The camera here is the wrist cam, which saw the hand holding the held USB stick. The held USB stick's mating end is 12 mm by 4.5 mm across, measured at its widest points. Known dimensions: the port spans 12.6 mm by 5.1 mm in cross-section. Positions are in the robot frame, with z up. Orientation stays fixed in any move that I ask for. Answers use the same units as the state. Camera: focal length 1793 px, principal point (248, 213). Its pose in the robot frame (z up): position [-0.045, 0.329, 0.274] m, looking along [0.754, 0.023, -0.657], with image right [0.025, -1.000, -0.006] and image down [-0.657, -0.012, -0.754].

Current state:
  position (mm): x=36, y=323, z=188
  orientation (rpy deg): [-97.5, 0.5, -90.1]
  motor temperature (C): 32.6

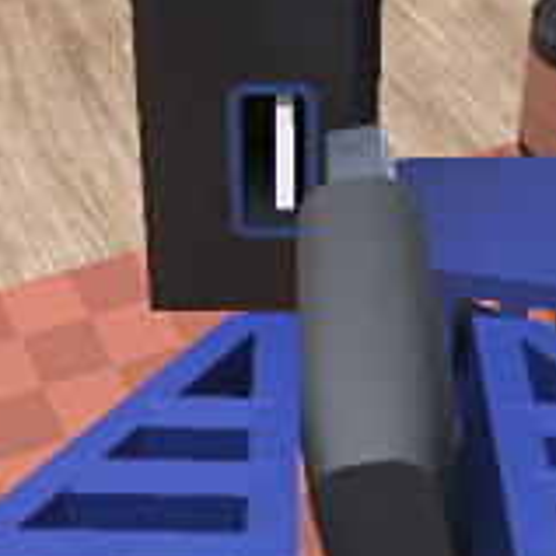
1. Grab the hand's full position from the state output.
x=36, y=323, z=188
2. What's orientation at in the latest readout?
[-97.5, 0.5, -90.1]
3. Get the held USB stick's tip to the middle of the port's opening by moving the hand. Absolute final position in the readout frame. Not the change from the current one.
x=43, y=330, z=185
